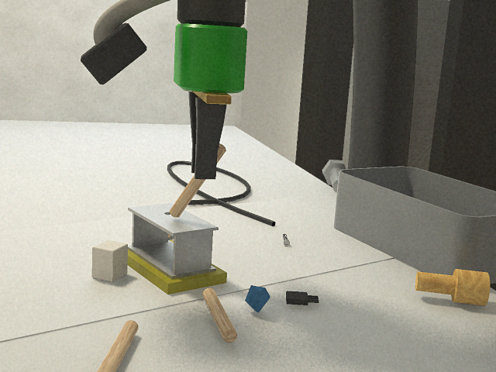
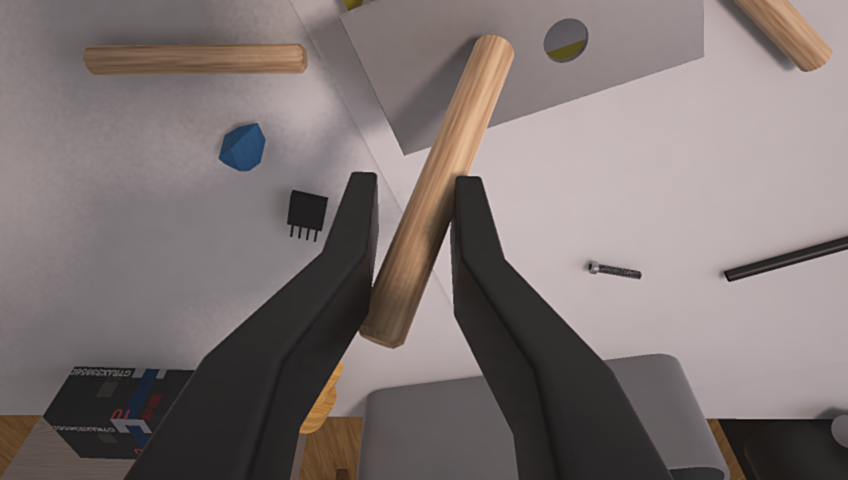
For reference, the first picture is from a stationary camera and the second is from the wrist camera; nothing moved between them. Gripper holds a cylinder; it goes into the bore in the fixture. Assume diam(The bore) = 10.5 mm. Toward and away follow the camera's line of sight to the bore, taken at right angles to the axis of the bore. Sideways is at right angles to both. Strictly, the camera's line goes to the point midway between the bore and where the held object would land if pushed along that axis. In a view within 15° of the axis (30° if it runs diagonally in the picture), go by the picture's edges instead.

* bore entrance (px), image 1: (170, 213)
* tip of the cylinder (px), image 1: (173, 214)
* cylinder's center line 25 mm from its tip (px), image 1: (189, 191)
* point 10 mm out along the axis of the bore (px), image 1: (171, 201)
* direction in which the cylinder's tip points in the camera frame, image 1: [-0.55, 0.73, 0.40]
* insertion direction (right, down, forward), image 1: [-0.06, 0.97, 0.23]
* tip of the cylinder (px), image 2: (496, 46)
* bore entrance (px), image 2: (565, 41)
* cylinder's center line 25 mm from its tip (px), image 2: (461, 132)
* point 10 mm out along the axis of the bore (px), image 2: (575, 57)
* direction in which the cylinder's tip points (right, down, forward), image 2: [0.35, -0.87, 0.35]
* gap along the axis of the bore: 4.0 mm
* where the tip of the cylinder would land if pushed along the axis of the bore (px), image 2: (494, 40)
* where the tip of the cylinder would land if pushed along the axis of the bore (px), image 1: (173, 219)

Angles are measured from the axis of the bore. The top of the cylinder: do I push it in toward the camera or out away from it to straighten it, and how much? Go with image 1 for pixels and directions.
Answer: Out away from the camera, 18.2 degrees

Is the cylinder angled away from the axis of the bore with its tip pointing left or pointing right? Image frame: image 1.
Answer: left

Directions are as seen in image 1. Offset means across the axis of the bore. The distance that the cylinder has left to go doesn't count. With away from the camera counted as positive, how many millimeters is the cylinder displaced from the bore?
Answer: -16.9 mm

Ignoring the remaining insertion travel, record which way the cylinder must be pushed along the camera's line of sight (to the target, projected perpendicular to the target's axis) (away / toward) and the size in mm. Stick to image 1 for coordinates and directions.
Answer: Away, 16.9 mm

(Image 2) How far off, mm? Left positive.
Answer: 14.6 mm

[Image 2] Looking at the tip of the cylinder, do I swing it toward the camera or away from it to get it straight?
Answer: Away

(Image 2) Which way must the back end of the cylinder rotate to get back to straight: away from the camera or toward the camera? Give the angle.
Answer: Toward the camera, 13.1°
